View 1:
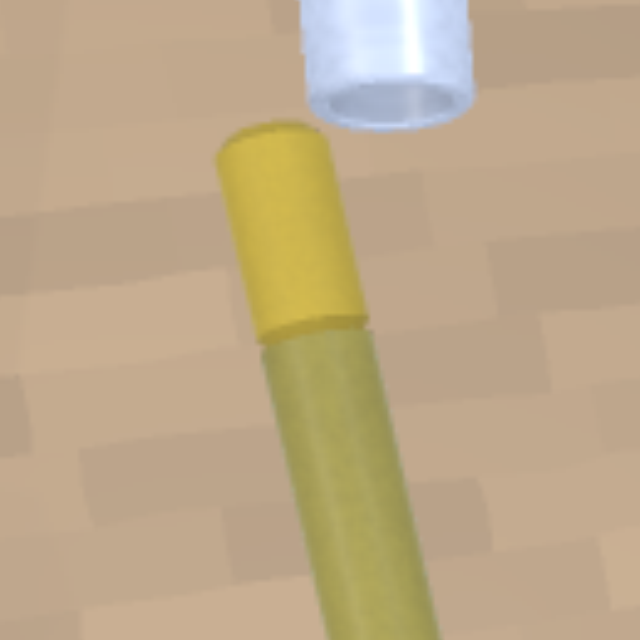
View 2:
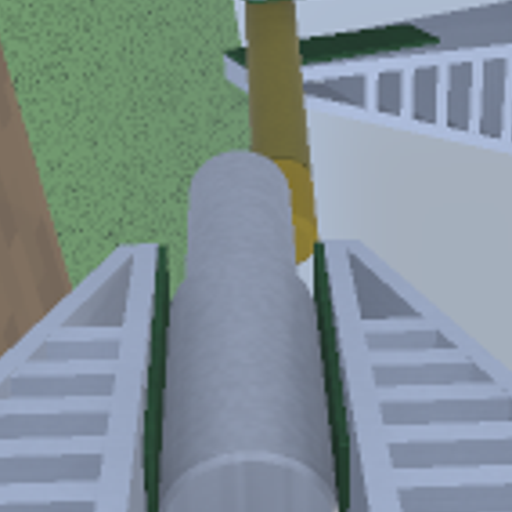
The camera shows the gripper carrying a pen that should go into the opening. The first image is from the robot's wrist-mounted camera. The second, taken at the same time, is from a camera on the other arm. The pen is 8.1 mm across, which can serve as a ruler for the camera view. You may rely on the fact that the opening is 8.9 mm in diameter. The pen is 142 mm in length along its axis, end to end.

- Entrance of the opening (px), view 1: (392, 107)
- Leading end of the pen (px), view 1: (268, 136)
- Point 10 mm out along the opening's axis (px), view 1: (405, 250)
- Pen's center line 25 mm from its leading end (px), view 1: (352, 498)
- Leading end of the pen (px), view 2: (286, 245)
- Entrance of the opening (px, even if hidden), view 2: (239, 195)
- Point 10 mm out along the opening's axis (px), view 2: (238, 159)
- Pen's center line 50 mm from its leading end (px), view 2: (273, 48)
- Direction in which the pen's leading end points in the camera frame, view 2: [0.09, 0.65, -0.76]
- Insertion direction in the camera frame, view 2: [0.10, 0.53, -0.84]
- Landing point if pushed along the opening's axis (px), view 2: (288, 258)
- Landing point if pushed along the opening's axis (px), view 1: (263, 86)
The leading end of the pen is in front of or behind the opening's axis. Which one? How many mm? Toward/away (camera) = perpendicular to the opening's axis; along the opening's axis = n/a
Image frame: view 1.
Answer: In front, 5.4 mm
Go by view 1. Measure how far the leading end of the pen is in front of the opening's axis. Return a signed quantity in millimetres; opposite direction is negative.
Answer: 5.4
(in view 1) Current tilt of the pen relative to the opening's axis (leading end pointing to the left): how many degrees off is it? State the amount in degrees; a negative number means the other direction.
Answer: 8
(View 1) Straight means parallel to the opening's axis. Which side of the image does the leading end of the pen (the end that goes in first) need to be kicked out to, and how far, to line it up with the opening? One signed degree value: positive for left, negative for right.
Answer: -8°
